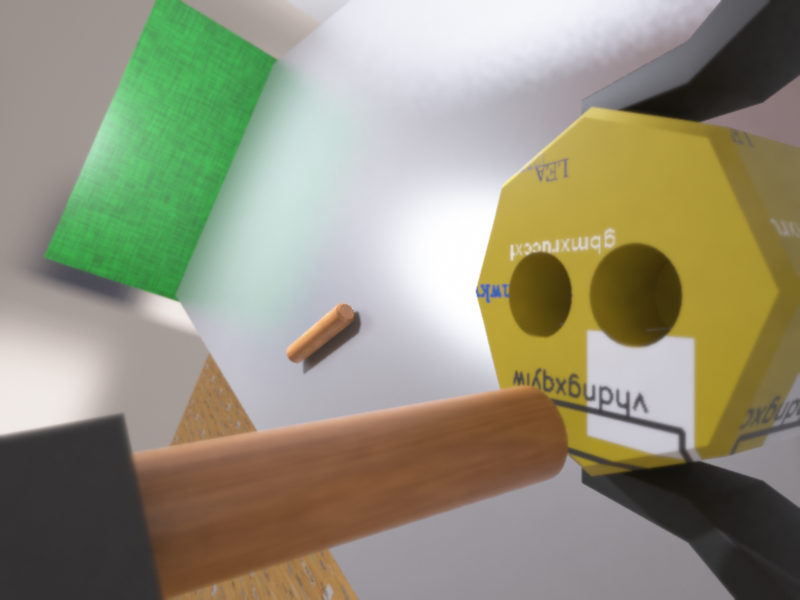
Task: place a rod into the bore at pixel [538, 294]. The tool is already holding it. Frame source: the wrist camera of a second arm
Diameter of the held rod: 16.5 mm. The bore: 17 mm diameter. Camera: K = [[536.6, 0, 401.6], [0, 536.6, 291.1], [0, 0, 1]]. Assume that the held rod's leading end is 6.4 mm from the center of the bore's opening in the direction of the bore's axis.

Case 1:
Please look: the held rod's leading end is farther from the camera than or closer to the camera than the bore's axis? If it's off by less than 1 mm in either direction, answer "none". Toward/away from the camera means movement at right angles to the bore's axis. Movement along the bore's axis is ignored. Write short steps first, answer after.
Leading end at (539, 430), bore at (538, 294)
Gap along the axis ≈ 6.4 mm
Pushed straight in, it lands at (564, 425)
Its miss has a component of 9.1 px closer to the camera
Scale that way ≈ 3.91 px/mm
Offset = 9.1 / 3.91 = 2.3 mm
Answer: closer

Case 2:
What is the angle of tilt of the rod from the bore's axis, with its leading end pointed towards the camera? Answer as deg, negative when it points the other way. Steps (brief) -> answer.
If it were straight, the rod would be seen about 47° from end-on
It's seen about 46° from end-on
Its back end leans 47 - 46 = 1° closer to the camera, so its leading end points farther from the camera
Answer: -1

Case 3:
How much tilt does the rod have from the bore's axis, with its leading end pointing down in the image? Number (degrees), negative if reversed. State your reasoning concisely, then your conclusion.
Leading end at (539, 430)
50 mm back along its center line: (263, 496)
If it were straight, that would be at (260, 481)
The difference has a component of 14.7 px down in the image
At about 8.01 px/mm, that's 14.7 / 8.01 = 1.8 mm
Its back end leans asin(1.8 / 50) = 2° that way, so its leading end points up in the image
Answer: -2
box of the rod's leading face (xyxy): [514, 395, 566, 466]
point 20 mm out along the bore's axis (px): (455, 295)
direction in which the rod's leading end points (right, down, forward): [0.85, -0.03, 0.53]
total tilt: 2°
